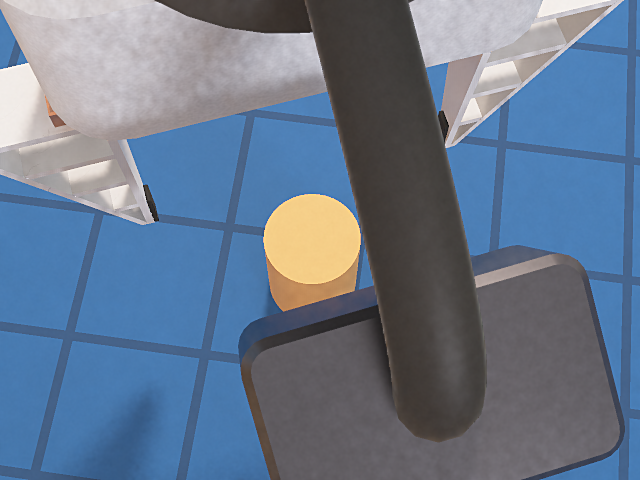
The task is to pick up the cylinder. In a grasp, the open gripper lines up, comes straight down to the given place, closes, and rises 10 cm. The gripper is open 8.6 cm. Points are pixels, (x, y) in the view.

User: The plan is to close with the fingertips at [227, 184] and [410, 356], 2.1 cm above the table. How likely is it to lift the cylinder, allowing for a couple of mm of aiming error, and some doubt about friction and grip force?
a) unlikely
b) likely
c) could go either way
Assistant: b
